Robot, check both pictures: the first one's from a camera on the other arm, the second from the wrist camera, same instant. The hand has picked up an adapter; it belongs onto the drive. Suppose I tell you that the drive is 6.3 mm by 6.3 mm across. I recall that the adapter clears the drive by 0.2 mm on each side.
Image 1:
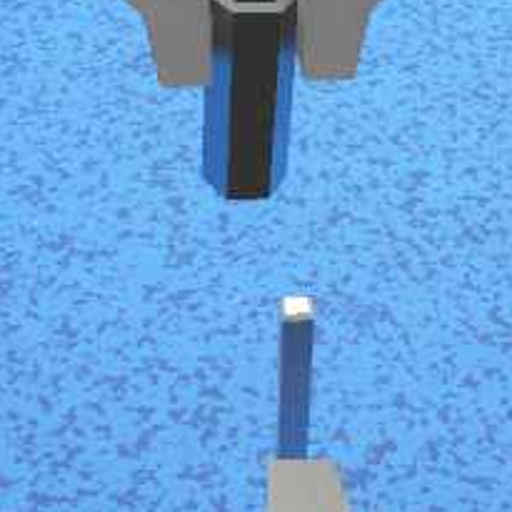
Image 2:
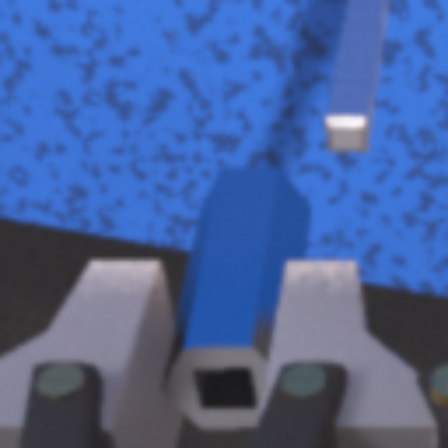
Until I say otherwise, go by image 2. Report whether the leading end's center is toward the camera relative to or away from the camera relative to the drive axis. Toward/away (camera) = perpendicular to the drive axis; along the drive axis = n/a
toward

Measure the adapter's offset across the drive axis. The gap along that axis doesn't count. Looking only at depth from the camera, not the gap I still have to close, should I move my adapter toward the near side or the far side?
Toward the far side.

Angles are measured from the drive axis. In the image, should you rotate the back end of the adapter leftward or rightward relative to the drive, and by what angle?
Leftward, 3°

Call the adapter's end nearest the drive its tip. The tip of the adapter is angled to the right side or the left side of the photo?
It is angled to the left side.
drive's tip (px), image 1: [296, 305]
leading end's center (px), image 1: [244, 178]
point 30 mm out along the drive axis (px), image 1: [301, 169]
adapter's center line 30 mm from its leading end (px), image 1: [251, 19]
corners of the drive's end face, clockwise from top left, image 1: [281, 297], [308, 296], [311, 313], [284, 314]
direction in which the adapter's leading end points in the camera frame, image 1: [-0.06, 0.65, 0.76]
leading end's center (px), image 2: [256, 205]
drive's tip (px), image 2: [346, 138]
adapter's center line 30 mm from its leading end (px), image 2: [230, 361]
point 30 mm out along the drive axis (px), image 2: [326, 261]
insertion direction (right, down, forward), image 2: [0.00, -0.64, 0.77]
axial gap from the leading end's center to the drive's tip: 24.9 mm
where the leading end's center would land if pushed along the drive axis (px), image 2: [280, 107]
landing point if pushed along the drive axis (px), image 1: [244, 289]

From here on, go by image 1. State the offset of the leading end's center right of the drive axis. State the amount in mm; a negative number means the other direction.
-10.0

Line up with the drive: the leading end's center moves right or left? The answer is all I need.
right
